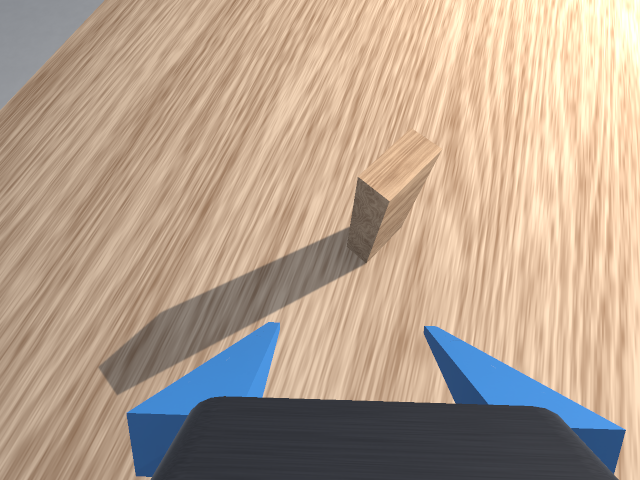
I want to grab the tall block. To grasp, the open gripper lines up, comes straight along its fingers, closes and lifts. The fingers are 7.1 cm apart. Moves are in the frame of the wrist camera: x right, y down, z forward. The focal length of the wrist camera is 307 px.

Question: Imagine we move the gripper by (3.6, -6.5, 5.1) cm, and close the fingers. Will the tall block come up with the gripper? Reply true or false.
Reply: true

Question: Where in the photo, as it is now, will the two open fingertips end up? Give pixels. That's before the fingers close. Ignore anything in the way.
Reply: (343, 206) and (451, 208)

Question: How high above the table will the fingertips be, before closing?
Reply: 6.4 cm
